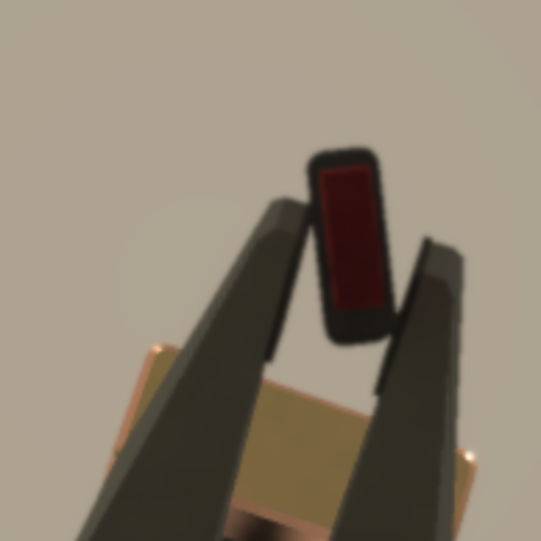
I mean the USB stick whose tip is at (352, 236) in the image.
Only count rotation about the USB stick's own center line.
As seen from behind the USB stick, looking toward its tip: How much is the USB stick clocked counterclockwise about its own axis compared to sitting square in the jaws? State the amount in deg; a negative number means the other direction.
-23.3

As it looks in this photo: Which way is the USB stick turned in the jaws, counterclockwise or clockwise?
counterclockwise
